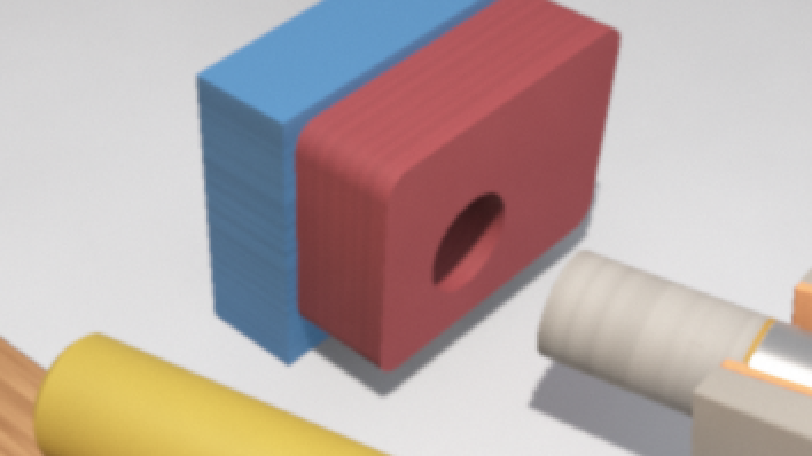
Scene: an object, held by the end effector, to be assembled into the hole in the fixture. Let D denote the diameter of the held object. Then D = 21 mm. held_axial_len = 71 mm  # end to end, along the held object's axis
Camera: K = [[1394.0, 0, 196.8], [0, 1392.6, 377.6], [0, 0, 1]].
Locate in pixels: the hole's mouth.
(468, 243)
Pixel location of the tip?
(562, 302)
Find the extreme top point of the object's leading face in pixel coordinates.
(585, 249)
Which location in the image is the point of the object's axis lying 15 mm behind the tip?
(639, 332)
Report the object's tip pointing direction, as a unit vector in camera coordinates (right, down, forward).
[-0.80, -0.38, 0.47]
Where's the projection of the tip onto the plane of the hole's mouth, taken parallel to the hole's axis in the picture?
(466, 247)
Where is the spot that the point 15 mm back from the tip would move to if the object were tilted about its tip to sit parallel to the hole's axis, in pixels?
(631, 342)
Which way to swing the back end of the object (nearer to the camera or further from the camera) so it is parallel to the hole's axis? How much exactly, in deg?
6° nearer
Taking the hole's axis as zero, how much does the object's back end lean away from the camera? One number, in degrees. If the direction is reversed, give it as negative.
+6
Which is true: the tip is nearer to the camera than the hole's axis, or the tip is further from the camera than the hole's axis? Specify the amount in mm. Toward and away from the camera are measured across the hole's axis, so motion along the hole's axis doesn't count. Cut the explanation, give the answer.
0.2 mm further
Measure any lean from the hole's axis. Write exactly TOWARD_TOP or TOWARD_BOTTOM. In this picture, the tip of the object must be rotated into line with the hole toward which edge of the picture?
TOWARD_TOP
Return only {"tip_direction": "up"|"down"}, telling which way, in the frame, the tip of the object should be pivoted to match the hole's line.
{"tip_direction": "up"}
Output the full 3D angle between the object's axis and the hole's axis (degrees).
10
